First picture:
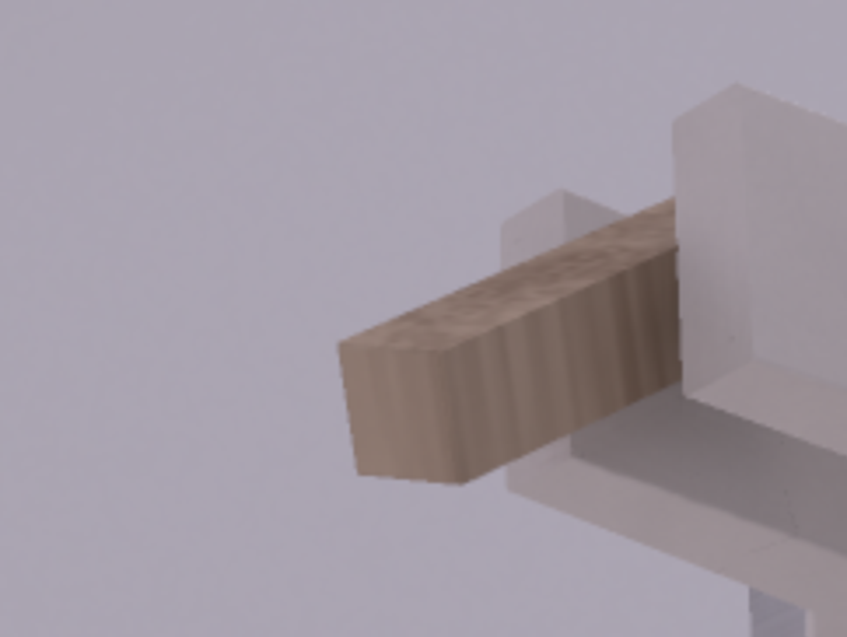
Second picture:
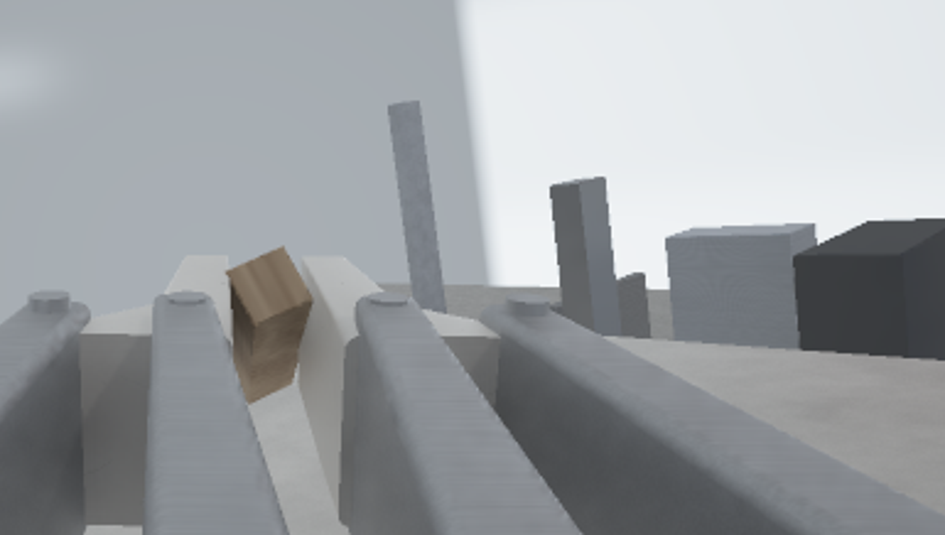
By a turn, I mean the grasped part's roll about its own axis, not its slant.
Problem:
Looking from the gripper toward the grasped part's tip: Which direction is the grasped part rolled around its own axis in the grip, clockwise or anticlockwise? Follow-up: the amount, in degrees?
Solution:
Anticlockwise, 26 degrees
